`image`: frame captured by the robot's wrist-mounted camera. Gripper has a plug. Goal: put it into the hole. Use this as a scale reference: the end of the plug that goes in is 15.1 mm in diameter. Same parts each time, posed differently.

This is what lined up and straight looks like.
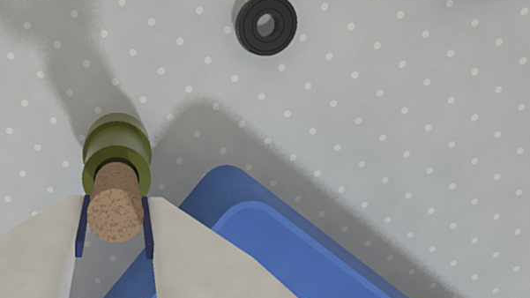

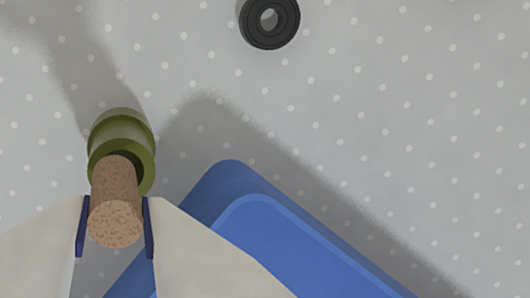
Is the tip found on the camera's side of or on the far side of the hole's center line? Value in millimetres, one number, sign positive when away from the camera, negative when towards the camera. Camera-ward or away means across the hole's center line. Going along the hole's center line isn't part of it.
-0.9
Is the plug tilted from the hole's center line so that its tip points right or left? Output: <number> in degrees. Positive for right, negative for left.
-1.5
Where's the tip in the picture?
(114, 174)
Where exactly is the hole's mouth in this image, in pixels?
(121, 171)

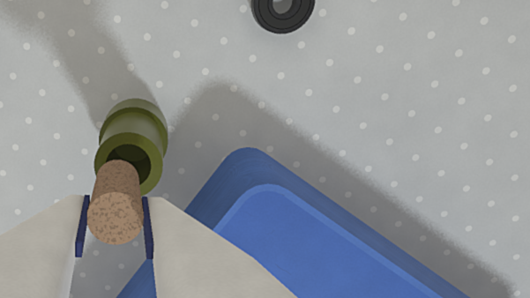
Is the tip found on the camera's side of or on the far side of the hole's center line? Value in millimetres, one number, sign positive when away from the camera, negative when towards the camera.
3.5
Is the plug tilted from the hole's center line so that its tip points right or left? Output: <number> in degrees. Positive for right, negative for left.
-3.4
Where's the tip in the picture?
(117, 180)
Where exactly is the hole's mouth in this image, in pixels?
(128, 166)

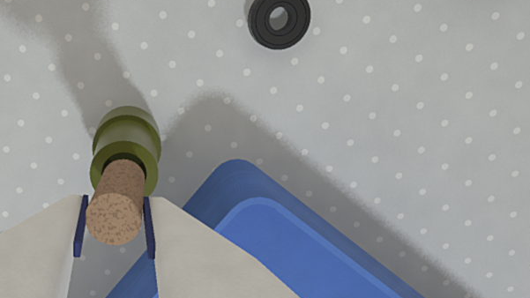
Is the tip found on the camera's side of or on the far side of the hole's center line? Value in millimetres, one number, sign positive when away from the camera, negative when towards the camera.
0.0
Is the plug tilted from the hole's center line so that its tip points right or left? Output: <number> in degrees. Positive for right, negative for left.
3.1
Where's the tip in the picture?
(123, 179)
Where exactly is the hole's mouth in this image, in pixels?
(123, 174)

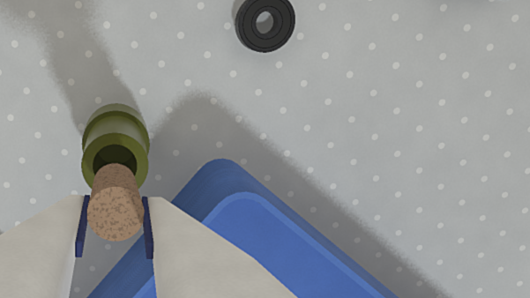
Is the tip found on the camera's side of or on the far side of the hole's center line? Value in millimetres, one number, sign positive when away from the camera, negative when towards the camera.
3.5
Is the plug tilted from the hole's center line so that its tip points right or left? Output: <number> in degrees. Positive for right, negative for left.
-1.1
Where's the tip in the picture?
(114, 184)
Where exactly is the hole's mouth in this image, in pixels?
(114, 166)

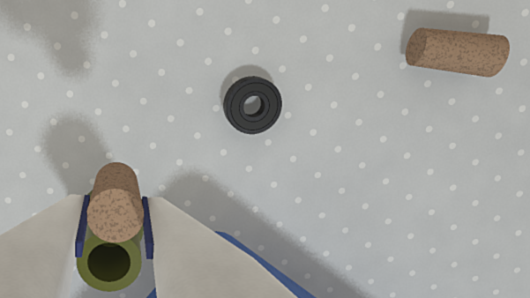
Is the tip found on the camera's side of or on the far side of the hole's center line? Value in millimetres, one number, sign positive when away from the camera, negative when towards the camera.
-31.2
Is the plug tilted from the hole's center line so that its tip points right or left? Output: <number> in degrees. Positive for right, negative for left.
0.0
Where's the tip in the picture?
(116, 182)
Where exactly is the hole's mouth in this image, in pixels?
(109, 262)

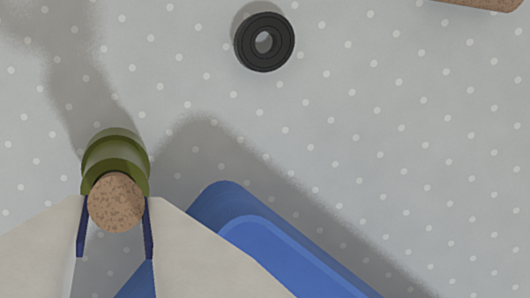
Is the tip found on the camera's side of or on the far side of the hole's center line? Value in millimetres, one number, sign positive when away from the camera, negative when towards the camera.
-0.2
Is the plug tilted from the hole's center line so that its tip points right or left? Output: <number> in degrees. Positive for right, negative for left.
-0.6
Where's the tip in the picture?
(115, 193)
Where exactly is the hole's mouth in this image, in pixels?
(114, 191)
